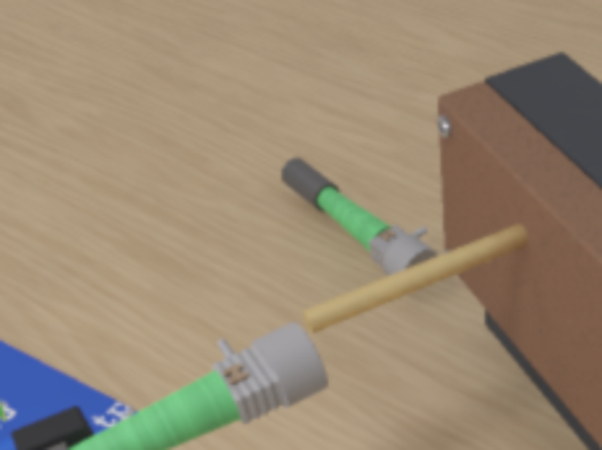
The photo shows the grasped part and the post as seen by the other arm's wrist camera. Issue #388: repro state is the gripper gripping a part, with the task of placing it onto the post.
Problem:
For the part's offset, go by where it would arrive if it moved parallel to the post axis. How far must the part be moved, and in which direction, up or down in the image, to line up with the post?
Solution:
7 mm up
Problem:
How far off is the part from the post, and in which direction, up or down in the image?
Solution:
7 mm down
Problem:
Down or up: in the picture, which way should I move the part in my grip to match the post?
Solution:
up
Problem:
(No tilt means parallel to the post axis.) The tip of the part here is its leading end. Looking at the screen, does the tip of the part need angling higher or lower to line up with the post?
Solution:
Lower
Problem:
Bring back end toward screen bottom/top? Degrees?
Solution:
Toward screen top, 3°
